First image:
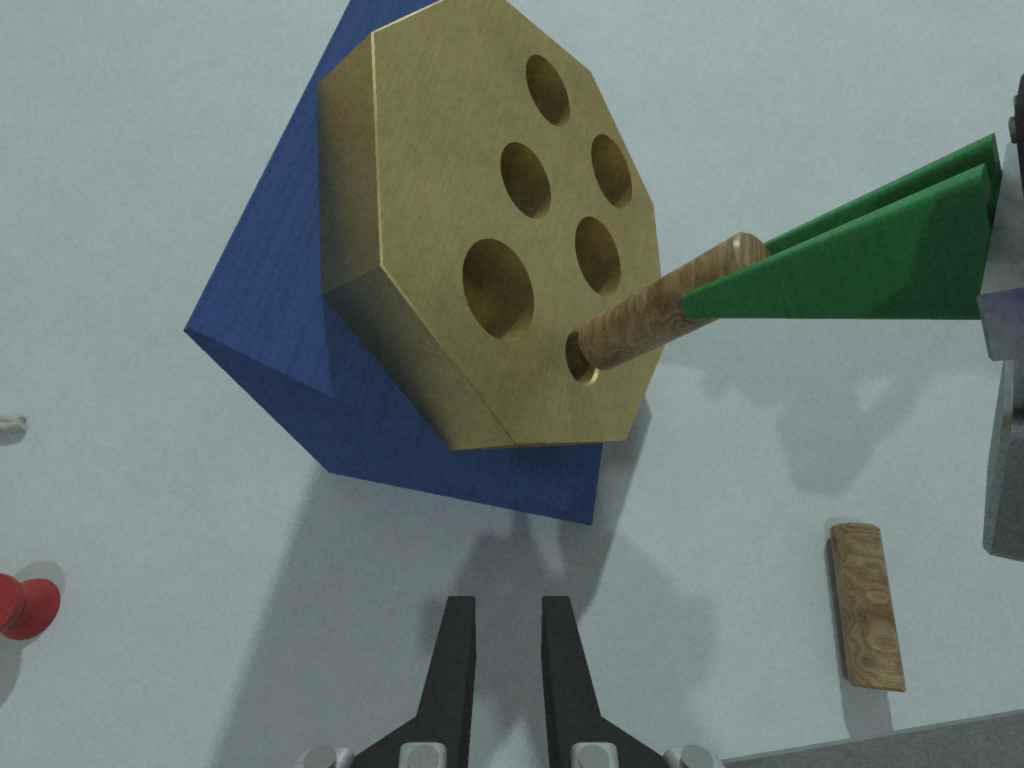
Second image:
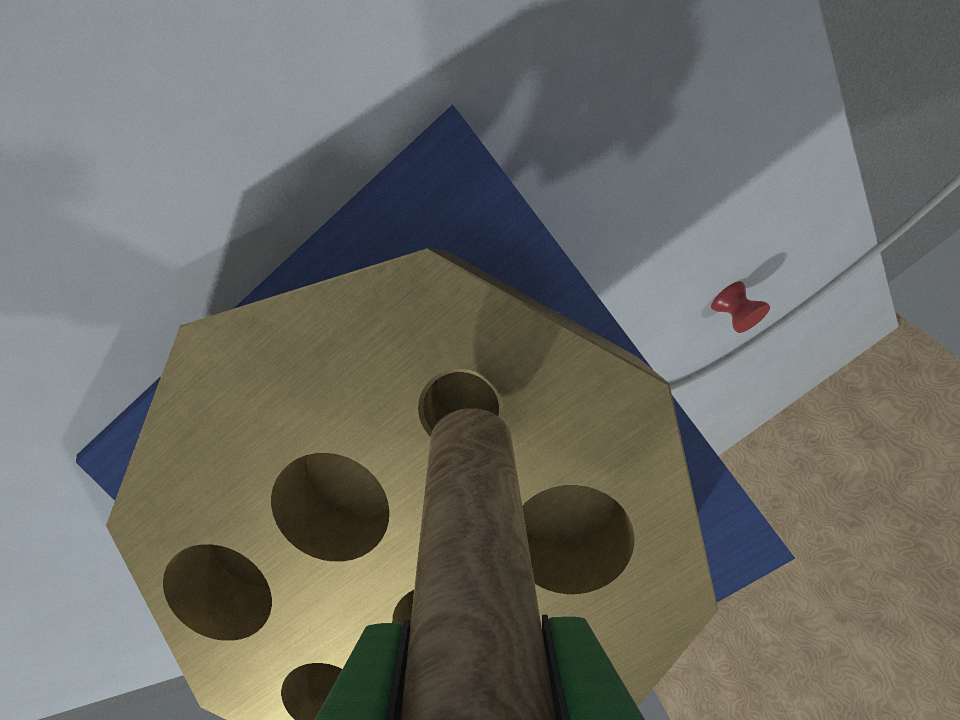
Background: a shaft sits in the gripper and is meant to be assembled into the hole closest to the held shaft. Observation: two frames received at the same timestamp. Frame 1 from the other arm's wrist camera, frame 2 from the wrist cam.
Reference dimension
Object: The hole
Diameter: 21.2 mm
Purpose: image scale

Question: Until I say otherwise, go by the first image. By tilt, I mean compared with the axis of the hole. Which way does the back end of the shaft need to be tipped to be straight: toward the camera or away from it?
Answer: The back end needs to be tipped away from the camera.

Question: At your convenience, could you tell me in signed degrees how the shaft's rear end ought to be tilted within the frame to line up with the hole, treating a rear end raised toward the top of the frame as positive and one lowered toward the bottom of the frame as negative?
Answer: -11.6°

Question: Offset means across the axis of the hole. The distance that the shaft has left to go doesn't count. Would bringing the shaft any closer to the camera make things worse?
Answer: Yes

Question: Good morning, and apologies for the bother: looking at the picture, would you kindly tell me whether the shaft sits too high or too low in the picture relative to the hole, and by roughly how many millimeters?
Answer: Too high, by 3.0 mm

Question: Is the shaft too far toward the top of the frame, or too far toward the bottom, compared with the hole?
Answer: Too far toward the top

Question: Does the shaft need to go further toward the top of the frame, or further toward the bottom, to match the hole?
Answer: Further toward the bottom
